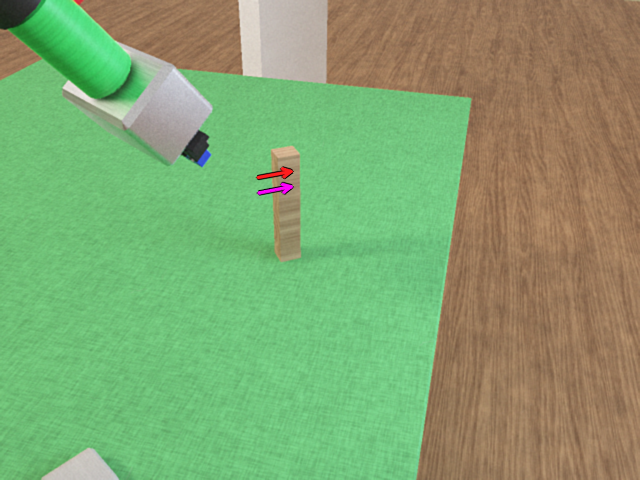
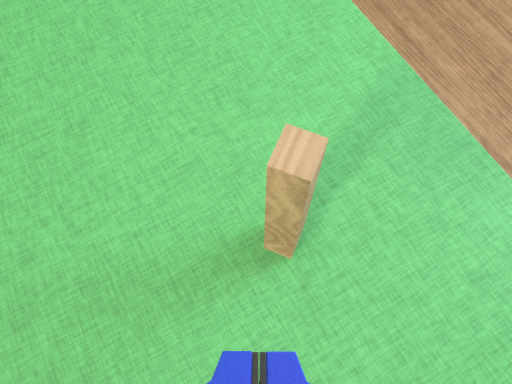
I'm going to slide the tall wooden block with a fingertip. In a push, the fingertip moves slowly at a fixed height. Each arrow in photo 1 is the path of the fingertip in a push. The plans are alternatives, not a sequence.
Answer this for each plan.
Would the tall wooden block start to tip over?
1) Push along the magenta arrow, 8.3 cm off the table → Yes.
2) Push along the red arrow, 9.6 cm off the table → Yes.
